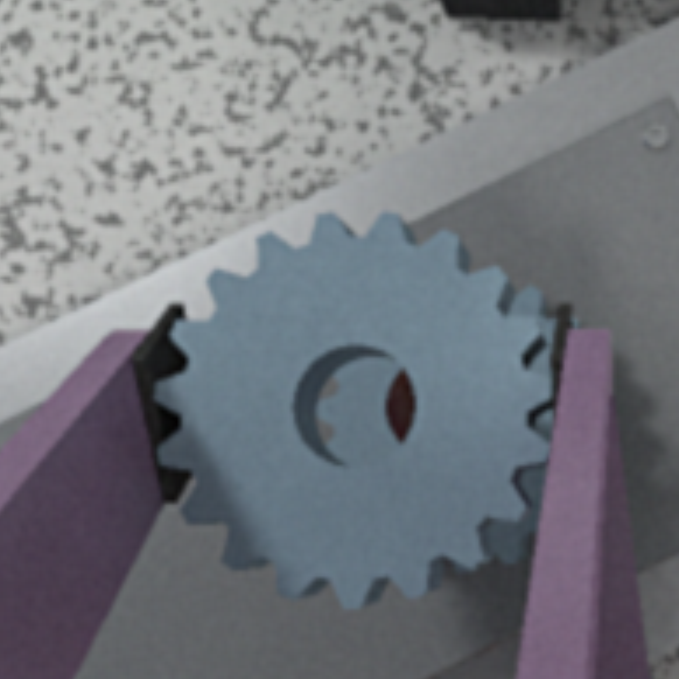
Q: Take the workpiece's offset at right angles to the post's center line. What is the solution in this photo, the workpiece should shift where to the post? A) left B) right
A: B
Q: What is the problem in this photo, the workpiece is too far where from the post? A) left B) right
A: A
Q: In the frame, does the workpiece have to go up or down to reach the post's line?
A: It has to go up in the frame.
